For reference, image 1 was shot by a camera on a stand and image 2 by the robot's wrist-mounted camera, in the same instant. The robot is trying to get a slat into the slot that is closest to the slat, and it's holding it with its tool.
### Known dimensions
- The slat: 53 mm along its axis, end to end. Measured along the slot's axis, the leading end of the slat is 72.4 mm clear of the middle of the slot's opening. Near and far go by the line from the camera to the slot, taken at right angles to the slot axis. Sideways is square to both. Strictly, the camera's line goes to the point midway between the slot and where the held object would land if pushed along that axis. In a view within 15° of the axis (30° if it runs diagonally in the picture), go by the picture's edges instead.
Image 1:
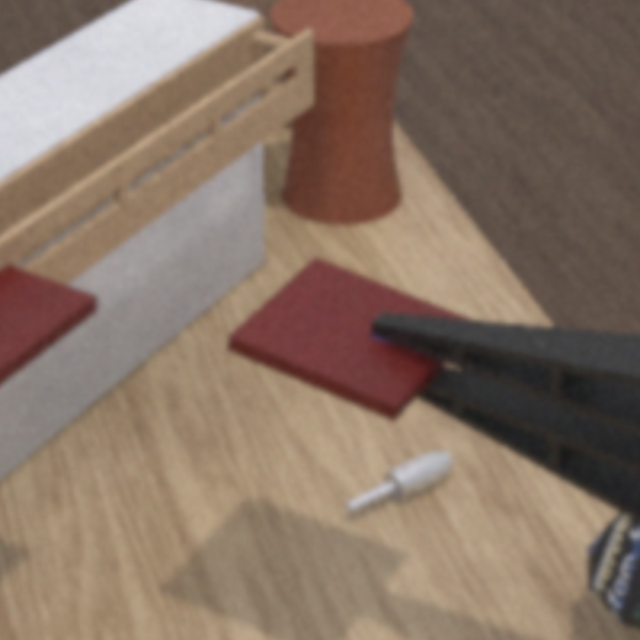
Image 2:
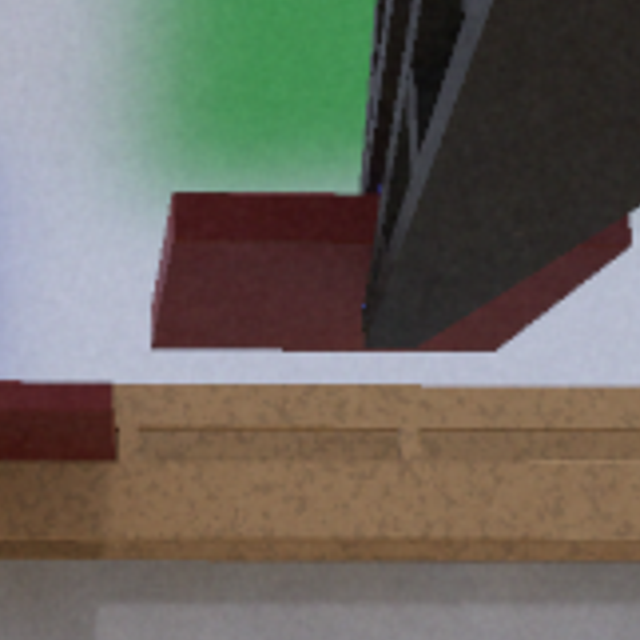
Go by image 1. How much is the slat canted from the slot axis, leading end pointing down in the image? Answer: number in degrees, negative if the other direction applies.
-4
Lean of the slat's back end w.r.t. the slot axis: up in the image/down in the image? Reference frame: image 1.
down
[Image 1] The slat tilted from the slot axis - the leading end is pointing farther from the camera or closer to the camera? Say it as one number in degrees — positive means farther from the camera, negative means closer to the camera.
-5
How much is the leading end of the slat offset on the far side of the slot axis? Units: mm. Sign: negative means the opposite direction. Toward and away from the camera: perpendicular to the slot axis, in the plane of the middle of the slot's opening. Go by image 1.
1.7
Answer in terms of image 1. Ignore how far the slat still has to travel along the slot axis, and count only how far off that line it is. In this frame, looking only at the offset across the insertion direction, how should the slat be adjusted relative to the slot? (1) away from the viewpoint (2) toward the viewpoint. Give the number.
2
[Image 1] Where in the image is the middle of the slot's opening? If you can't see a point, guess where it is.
(72, 229)
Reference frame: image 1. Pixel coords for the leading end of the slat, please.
(272, 302)
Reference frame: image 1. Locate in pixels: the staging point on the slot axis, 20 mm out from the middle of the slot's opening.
(124, 247)
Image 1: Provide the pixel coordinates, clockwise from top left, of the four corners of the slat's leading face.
(227, 335), (315, 256), (313, 271), (226, 350)
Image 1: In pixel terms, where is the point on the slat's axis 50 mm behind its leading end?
(425, 365)
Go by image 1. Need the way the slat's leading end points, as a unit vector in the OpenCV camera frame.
[-0.87, -0.32, 0.38]
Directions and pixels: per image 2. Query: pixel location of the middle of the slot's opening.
(269, 444)
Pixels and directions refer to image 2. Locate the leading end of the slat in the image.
(322, 332)
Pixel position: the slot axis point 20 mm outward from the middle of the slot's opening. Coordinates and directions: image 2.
(280, 416)
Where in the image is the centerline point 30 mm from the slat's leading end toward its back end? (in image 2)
(361, 276)
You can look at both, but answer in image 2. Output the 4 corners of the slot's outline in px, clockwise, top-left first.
(138, 427), (399, 428), (401, 461), (138, 461)
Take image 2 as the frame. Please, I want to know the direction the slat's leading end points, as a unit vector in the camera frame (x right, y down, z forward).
[-0.03, 0.15, 0.99]
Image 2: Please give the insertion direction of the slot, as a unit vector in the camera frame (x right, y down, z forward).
[-0.01, 0.25, 0.97]
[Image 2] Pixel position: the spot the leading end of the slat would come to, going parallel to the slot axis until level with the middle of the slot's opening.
(271, 456)
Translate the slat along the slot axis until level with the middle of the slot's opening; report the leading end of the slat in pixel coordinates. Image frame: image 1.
(73, 235)
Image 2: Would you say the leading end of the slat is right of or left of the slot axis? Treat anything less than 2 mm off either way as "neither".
neither
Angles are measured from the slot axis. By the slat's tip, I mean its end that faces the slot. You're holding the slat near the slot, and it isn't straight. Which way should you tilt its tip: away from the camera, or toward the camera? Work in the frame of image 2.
toward
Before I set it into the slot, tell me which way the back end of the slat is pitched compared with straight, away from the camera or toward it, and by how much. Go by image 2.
Toward the camera by 5°
